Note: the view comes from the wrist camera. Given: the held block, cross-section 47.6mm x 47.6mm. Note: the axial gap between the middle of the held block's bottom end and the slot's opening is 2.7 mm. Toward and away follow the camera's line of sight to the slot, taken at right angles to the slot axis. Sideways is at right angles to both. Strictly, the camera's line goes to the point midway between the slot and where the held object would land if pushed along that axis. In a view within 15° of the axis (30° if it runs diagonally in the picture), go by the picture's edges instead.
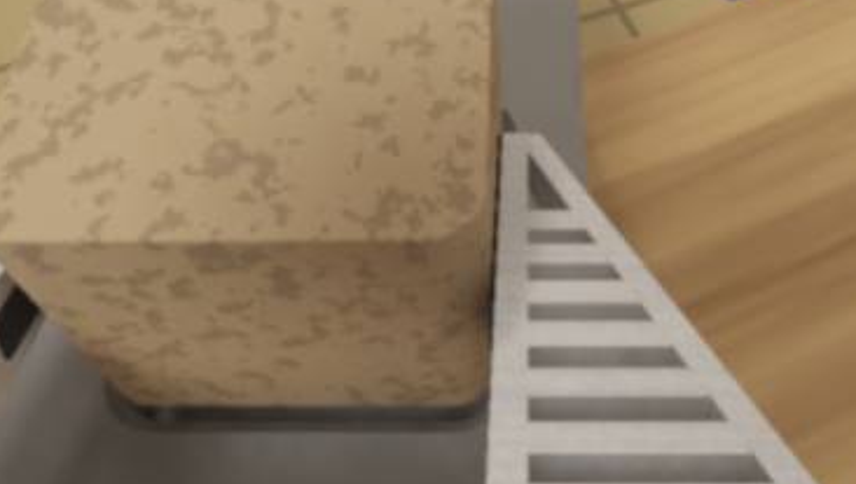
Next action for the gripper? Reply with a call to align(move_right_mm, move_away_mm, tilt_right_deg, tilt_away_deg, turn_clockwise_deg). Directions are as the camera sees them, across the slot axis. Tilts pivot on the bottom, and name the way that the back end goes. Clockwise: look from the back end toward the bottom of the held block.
align(-0.1, 0.0, 0, 0, 0)

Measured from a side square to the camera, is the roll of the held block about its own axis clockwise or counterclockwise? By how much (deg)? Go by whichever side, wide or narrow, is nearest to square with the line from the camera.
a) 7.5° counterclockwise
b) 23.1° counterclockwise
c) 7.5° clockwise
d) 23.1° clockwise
d

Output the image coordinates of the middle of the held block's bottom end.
[325, 234]

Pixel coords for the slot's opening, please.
[328, 244]

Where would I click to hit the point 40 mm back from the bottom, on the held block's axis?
[259, 42]

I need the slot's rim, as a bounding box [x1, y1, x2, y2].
[109, 106, 504, 416]

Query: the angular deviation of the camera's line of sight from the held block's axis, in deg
31.4°

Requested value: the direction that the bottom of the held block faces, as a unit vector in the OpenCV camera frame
[0.00, 0.59, 0.81]

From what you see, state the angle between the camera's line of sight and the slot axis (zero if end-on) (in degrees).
31.2°

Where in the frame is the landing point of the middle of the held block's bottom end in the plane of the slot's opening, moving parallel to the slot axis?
[328, 244]

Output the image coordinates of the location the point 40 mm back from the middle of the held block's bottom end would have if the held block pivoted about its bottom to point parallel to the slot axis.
[259, 40]
